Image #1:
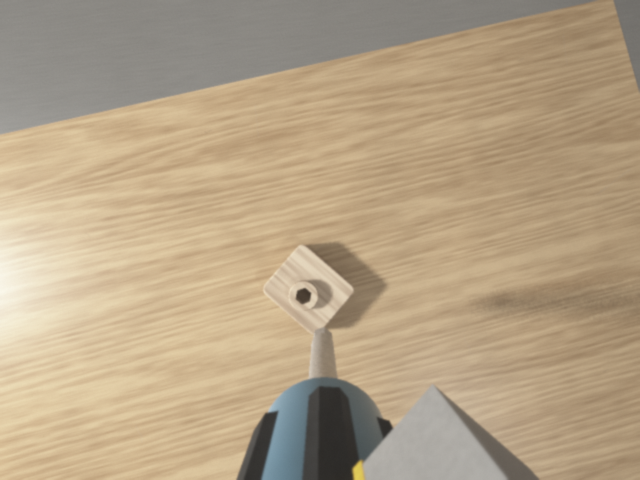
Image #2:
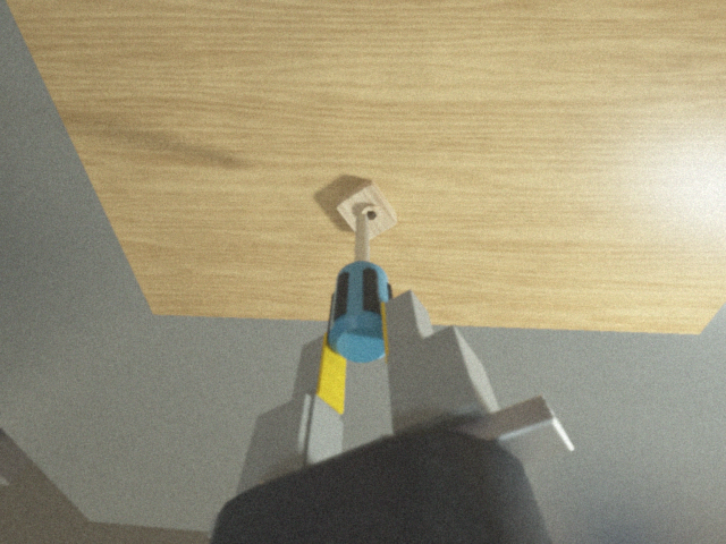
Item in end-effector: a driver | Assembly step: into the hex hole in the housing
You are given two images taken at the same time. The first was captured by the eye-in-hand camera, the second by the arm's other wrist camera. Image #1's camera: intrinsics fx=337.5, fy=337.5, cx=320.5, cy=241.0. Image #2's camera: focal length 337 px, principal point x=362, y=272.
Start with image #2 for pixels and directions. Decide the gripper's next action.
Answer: Swing the driver's rear end 2.5 degrees left, pivoting on its tip. Move the driver 6 mm right and 13 mm farther from the camera. Then push it straight in.
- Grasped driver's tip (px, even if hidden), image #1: x=322, y=336
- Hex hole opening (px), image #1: x=303, y=296
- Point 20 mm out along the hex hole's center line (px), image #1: x=302, y=301
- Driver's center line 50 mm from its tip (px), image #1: x=323, y=393
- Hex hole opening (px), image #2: x=370, y=215
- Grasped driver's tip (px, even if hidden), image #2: x=362, y=218
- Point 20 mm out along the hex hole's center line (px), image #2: x=370, y=228
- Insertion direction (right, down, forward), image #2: [0.05, -0.57, 0.82]
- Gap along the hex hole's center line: 33 mm
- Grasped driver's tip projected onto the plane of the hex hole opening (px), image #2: x=364, y=198
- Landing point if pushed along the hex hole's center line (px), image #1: x=319, y=320
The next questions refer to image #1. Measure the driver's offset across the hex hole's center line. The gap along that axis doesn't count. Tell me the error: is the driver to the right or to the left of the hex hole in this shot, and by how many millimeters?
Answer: To the right, 8 millimeters
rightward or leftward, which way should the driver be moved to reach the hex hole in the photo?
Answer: leftward
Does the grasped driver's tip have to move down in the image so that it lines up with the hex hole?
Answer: No
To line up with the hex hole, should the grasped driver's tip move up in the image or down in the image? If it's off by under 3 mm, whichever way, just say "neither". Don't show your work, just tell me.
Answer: Up
